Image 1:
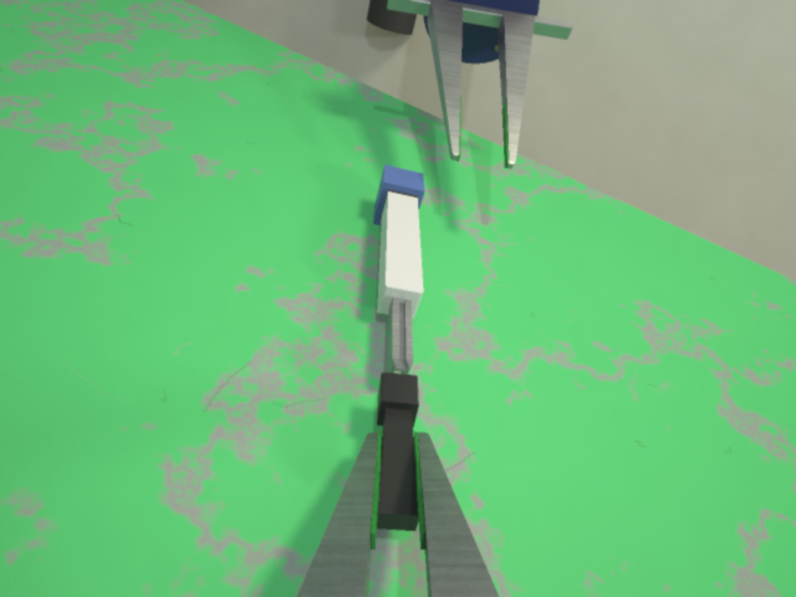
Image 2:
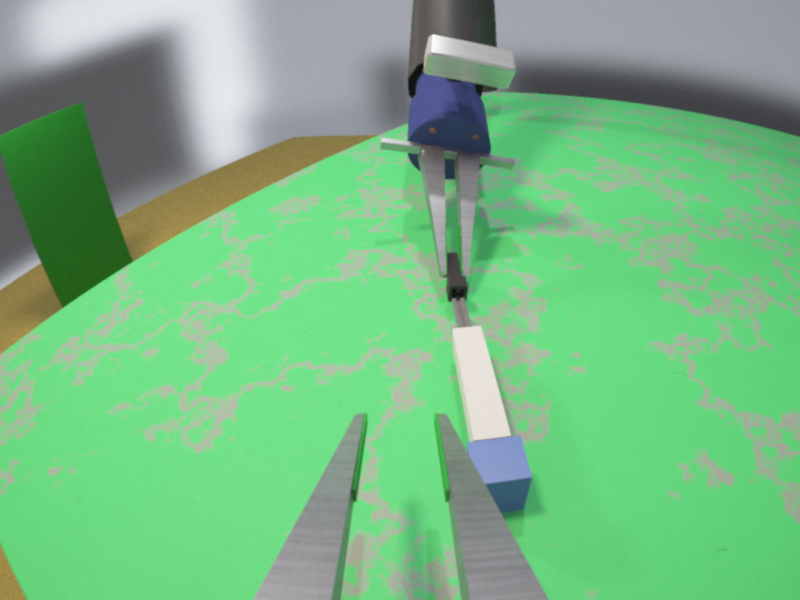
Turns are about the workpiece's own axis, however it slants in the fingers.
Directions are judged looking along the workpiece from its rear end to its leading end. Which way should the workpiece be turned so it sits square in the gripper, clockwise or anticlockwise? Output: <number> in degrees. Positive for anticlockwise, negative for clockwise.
+8

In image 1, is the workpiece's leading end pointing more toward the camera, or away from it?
away

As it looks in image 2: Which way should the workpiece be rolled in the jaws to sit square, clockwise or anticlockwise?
clockwise
